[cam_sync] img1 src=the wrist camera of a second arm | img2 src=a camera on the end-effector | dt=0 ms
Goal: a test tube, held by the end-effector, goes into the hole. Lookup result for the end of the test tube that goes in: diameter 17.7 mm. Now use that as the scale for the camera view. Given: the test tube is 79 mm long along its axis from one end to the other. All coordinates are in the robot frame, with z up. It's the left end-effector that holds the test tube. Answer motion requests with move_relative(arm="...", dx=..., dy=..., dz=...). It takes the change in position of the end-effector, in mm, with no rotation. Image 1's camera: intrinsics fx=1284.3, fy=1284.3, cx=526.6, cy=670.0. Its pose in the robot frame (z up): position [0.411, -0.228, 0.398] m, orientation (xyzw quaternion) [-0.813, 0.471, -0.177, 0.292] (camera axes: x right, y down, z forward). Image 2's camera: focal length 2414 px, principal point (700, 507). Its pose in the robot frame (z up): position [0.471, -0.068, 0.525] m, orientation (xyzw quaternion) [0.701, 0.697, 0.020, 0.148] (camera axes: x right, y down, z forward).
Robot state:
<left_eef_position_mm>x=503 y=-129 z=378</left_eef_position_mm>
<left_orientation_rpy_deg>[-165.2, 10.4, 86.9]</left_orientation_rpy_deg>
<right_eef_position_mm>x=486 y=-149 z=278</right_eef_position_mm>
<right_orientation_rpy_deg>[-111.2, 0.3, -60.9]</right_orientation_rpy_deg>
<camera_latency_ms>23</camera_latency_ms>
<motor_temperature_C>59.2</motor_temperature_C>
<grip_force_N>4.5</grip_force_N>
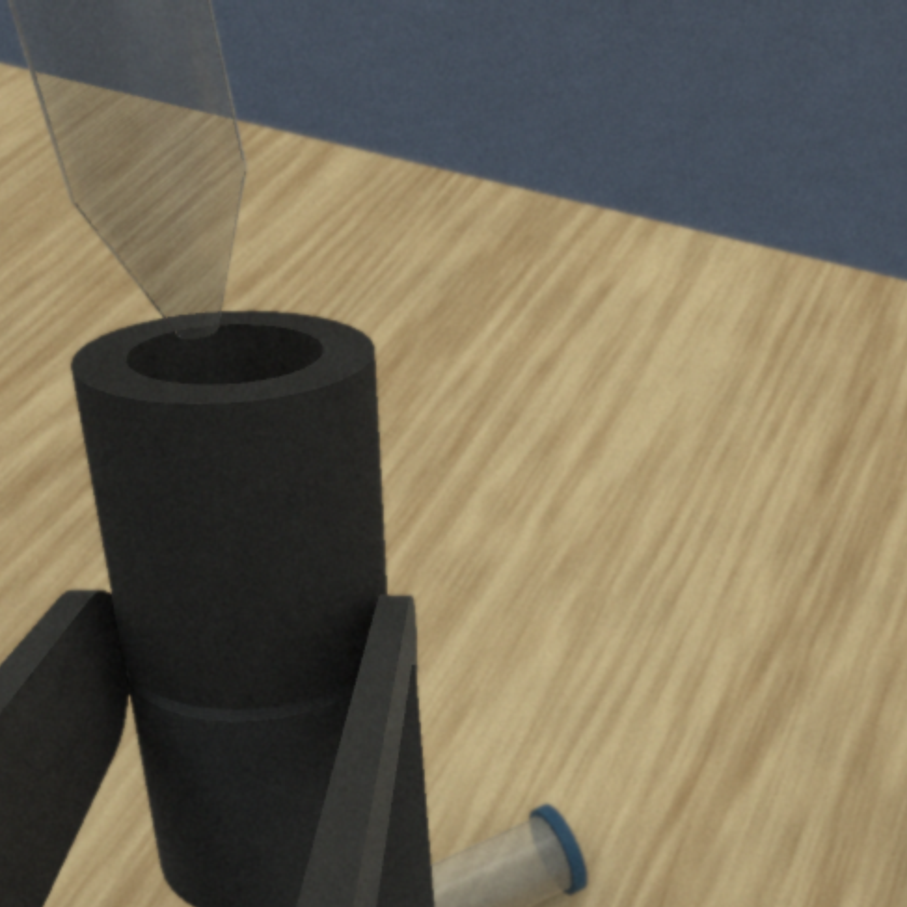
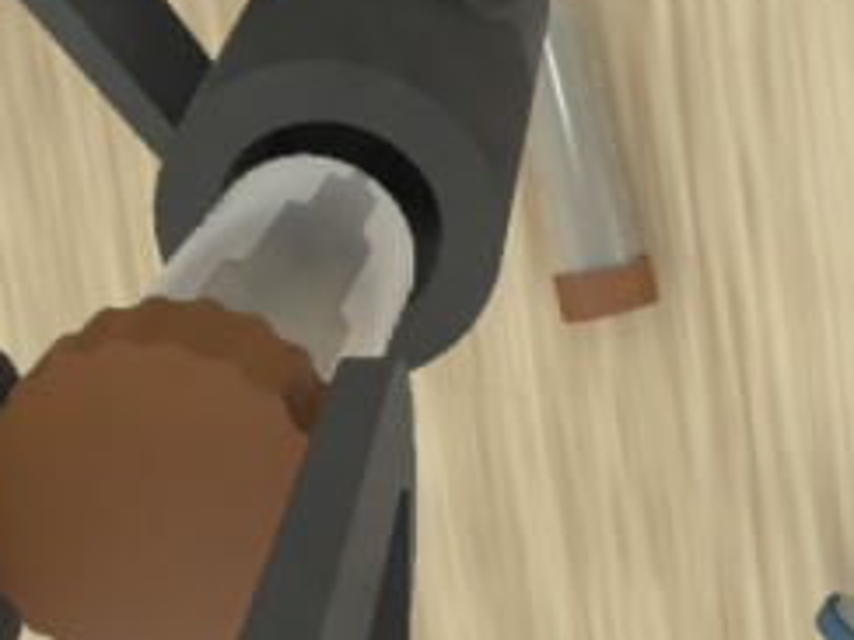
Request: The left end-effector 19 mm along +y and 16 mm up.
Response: move_relative(arm="left", dx=0, dy=19, dz=16)
